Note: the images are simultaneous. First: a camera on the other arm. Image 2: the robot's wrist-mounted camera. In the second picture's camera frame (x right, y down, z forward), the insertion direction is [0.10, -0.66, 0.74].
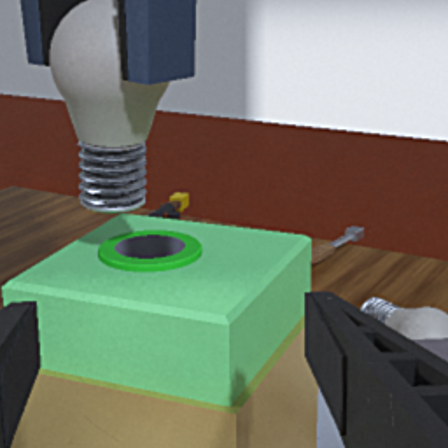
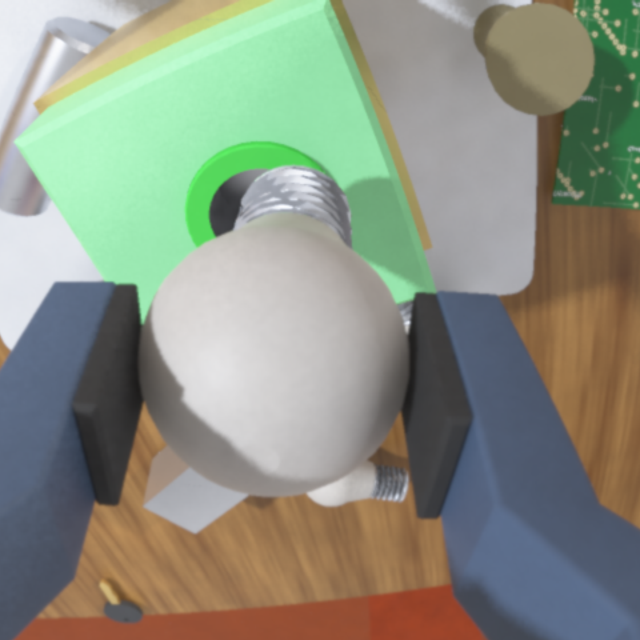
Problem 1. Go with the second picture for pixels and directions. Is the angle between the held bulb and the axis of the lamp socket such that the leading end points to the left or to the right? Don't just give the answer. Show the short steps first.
Leading end at (296, 213)
30 mm back along its center line: (278, 330)
If it were straight, that would be at (299, 331)
The difference has a component of 21.2 px to the left
At about 8.81 px/mm, that's 21.2 / 8.81 = 2.4 mm
Its back end leans asin(2.4 / 30) = 5° that way, so its leading end points to the right
Final answer: Right
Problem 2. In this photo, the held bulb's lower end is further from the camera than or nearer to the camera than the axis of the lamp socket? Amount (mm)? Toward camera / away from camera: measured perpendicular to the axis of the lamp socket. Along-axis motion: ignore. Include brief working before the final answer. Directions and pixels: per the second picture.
The second picture: leading end at (296, 213), lamp socket at (261, 216)
The first picture: leading end at (112, 202), lamp socket at (150, 246)
Let g be the gap along the axis, d the offset away from the second picture's camera, and s the offset to the right in the second picture
s ≈ 5.6 mm
In the second picture it looks -0.9 mm out along the axis: 0.45 g + 0.89 d - 0.05 s = -0.9
In the first picture it looks 11.5 mm out along the axis: 0.94 g + 0.21 d + 0.26 s = 11.5
Solving: g = 12.2 mm, d = -6.9 mm
Final answer: Nearer, 6.9 mm
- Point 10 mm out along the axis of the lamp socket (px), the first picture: (148, 209)
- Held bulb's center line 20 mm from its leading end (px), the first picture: (112, 124)
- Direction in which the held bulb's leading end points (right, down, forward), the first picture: [-0.03, 0.91, 0.42]
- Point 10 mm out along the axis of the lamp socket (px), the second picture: (259, 244)
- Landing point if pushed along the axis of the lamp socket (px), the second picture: (294, 181)
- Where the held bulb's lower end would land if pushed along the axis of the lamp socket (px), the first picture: (115, 247)
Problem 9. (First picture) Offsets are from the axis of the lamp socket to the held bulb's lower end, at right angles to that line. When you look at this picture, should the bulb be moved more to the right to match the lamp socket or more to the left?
right
